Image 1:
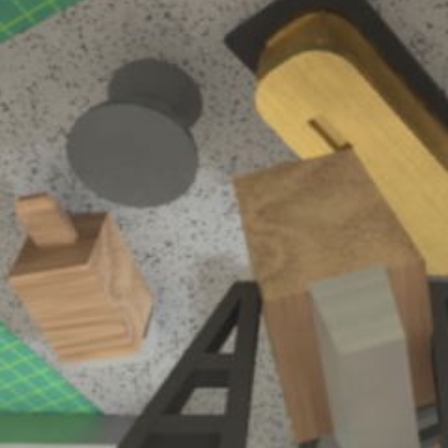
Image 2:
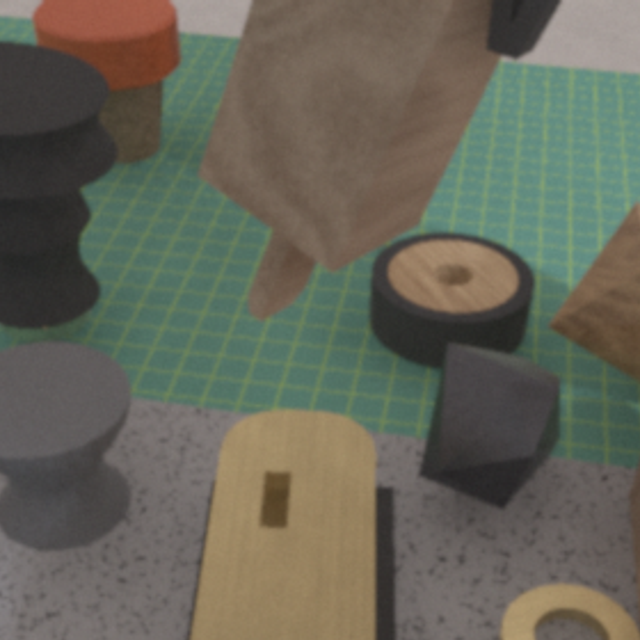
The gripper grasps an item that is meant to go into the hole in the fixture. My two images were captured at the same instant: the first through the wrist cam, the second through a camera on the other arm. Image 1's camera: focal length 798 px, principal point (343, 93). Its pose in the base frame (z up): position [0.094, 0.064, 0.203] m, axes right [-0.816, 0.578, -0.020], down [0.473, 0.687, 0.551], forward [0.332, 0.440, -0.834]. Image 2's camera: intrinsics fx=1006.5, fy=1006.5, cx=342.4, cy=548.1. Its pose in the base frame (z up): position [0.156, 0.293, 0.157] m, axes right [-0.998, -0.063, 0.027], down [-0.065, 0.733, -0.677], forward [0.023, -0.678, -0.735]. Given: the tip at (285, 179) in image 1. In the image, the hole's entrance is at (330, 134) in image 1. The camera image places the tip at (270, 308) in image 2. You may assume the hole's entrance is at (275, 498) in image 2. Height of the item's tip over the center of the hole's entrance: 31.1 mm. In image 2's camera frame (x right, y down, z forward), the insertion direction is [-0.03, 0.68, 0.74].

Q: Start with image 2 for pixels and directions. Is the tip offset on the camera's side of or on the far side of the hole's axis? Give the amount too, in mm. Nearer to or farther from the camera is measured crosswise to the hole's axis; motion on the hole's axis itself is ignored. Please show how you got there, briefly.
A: Image 2: tip at (270, 308), hole at (275, 498)
Image 1: tip at (285, 179), hole at (330, 134)
Let g be the gap along the axis, d the offset away from image 2's camera, and s the offset to the right in image 2
s ≈ 0.1 mm
In image 2 it looks 31.8 mm out along the axis: 0.71 g + 0.7 d = 31.8
In image 1 it looks 10.7 mm out along the axis: 0.59 g - 0.56 d - 0.58 s = 10.7
Solving: g = 31.3 mm, d = 13.7 mm
Answer: 13.7 mm to the far side
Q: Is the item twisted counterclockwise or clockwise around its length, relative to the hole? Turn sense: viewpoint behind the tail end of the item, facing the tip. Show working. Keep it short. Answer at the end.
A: Across its tip, its midline runs from (264, 304) to (276, 312)
Matched to the hole, that would run from (263, 306) to (277, 311)
So it's rolled about 31° clockwise
Answer: Clockwise
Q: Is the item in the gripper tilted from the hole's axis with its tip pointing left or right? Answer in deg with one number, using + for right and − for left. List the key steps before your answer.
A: Tip at (270, 308)
30 mm back along its center line: (336, 145)
If it were straight, that would be at (265, 132)
The difference has a component of 71.4 px right
At about 6.85 px/mm, that's 71.4 / 6.85 = 10.4 mm
Its tail end leans asin(10.4 / 30) = 20° that way, so its tip points left
Answer: -20
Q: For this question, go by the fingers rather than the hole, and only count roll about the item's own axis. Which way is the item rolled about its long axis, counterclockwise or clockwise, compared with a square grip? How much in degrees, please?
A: 8° counterclockwise
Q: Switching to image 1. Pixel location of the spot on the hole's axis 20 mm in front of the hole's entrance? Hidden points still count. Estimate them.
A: (327, 182)
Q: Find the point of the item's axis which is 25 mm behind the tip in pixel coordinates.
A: (307, 232)
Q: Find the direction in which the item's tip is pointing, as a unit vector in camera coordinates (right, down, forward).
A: [-0.24, -0.33, 0.91]
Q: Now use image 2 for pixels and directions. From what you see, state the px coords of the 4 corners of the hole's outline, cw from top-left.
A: (264, 471), (291, 472), (287, 528), (258, 527)
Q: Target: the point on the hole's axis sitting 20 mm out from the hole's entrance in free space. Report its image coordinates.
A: (273, 412)
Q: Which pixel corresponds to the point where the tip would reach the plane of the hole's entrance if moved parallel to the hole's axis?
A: (274, 448)
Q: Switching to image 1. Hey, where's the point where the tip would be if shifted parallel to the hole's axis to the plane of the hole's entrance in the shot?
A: (295, 103)
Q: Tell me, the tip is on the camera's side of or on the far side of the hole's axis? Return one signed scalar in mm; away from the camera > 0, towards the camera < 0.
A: -9.2
